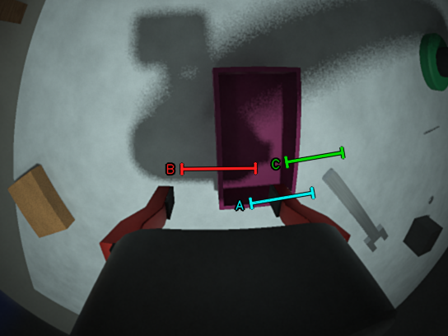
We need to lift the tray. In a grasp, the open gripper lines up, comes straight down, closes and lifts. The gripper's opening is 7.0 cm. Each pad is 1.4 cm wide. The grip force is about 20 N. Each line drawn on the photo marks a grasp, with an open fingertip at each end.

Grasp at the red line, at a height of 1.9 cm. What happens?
It's held firmly, and lifts cleanly.
